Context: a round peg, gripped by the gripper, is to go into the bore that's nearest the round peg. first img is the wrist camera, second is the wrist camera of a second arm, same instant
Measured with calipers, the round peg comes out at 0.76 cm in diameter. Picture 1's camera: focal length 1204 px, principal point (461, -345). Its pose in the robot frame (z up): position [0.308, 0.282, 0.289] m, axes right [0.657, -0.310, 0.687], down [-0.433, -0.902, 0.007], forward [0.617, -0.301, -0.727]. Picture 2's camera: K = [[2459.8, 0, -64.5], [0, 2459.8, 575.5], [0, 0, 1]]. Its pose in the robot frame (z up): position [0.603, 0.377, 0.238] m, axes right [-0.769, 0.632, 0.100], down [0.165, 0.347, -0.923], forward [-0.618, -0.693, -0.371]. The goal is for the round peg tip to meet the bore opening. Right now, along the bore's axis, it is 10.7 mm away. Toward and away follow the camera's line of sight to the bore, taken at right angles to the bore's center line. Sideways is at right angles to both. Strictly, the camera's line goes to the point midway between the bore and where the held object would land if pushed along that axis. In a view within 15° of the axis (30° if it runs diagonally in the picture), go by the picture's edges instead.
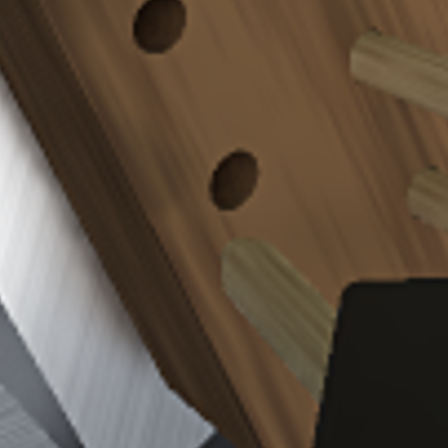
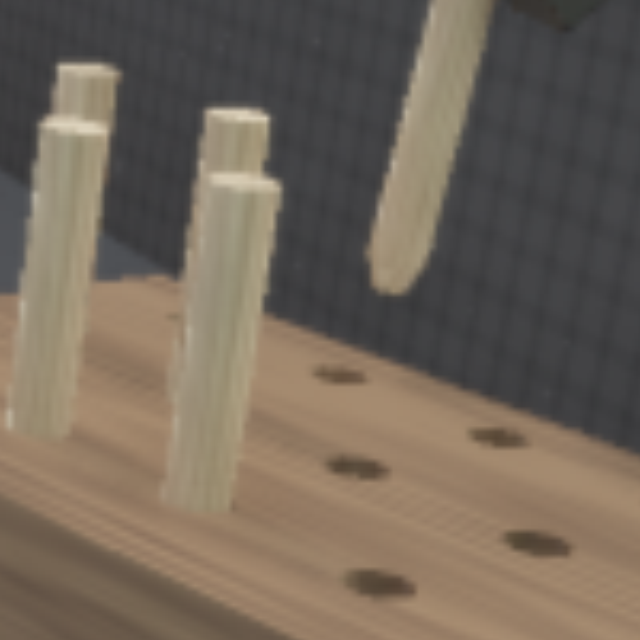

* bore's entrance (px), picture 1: (234, 180)
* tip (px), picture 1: (235, 253)
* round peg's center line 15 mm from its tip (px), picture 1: (290, 314)
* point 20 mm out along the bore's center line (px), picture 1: (321, 231)
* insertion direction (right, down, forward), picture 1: [-0.69, -0.01, 0.73]
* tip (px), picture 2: (388, 290)
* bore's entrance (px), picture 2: (338, 375)
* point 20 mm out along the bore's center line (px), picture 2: (363, 227)
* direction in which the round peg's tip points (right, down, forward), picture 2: [-0.20, 0.94, 0.27]
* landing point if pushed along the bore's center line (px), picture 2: (374, 368)
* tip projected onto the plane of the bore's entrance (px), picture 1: (191, 223)
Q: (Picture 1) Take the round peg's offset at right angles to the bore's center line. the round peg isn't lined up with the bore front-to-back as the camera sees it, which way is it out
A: forward, toward the camera
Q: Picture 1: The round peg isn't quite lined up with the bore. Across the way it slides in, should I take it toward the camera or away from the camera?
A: away
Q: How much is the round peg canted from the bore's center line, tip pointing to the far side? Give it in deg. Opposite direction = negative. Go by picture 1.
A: 3
